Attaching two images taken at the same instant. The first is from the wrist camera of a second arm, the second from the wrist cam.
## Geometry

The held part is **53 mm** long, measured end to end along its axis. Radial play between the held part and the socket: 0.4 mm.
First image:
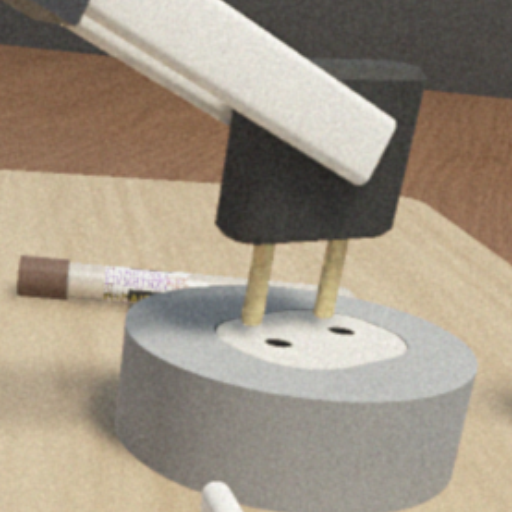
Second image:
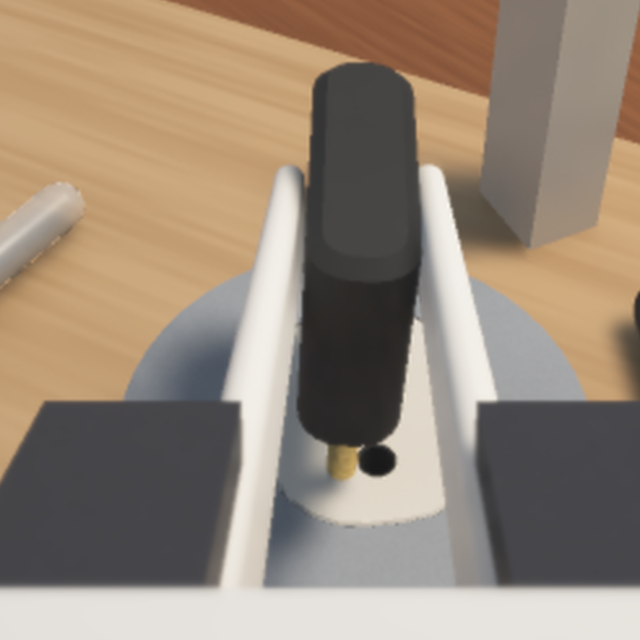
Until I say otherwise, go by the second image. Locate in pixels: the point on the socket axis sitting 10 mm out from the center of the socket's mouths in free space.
(369, 366)
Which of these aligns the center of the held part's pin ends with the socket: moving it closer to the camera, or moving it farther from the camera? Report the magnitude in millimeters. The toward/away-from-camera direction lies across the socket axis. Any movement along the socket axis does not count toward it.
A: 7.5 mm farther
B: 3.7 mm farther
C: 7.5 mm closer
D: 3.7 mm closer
B
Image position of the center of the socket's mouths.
(367, 408)
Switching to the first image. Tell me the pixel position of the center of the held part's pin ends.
(287, 319)
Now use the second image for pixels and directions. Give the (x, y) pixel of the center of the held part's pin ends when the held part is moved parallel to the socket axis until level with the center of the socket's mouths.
(341, 427)
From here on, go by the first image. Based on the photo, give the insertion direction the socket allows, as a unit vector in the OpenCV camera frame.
[-0.06, 0.92, 0.40]
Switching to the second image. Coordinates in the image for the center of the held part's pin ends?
(341, 416)
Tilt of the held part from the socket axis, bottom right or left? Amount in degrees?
2 degrees left
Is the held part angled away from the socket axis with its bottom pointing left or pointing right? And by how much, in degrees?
2 degrees left
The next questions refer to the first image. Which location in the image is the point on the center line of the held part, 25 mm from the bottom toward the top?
(309, 204)
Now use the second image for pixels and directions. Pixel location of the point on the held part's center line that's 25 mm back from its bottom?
(351, 303)
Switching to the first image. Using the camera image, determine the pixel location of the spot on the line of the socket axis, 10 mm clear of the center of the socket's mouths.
(318, 291)
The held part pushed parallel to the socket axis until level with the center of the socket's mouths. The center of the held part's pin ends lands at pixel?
(285, 332)
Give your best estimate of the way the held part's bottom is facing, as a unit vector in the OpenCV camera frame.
[-0.09, 0.90, 0.43]
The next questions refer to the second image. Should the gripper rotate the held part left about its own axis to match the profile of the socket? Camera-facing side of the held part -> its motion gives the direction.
No
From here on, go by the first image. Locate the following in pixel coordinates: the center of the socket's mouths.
(310, 336)
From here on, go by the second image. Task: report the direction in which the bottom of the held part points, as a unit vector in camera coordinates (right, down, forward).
[-0.06, 0.79, 0.61]
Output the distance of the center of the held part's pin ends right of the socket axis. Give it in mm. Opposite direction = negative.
-3.9
